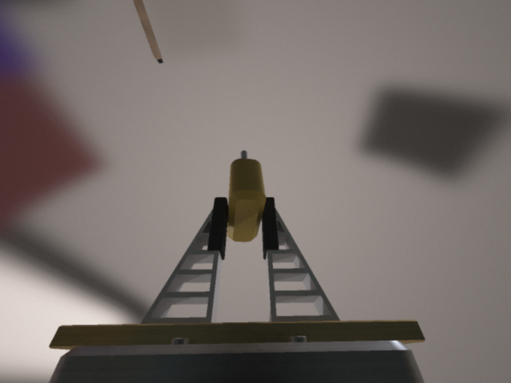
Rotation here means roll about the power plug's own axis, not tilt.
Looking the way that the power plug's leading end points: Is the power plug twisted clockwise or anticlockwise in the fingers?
Clockwise
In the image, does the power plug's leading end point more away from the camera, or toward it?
Away
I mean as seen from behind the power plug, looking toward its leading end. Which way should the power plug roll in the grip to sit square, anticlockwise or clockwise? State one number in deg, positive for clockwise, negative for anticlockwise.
-7
